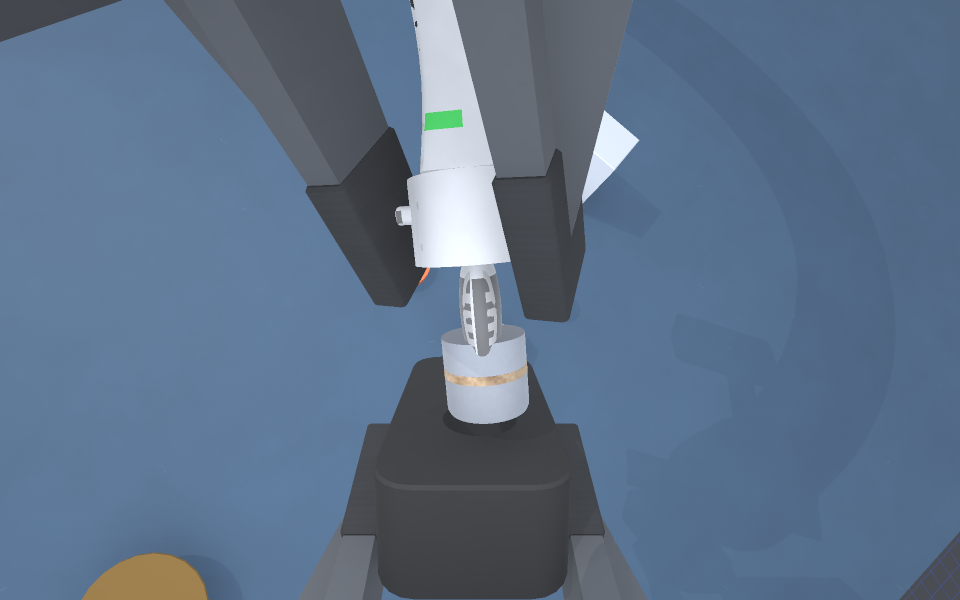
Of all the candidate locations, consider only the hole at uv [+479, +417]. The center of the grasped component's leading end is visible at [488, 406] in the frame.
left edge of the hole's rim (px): [442, 417]
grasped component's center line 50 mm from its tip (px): [462, 78]
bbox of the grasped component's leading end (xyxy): [450, 391, 527, 423]
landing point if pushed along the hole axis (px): [488, 439]
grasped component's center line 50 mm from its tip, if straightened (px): [491, 73]

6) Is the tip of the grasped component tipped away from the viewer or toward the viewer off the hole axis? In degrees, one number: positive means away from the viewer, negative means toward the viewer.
-1.4

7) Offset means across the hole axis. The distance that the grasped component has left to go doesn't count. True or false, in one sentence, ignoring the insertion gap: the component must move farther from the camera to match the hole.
True, it must move farther from the camera.

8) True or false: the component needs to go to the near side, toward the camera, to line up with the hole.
False

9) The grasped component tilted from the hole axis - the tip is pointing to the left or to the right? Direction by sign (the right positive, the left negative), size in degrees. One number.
4.7

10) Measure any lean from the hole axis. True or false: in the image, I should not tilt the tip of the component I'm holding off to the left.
False

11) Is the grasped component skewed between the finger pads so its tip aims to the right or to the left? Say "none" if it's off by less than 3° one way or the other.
right

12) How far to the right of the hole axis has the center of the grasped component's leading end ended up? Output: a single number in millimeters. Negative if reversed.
2

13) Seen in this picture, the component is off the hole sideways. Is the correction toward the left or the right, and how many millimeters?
Toward the left, 2 mm
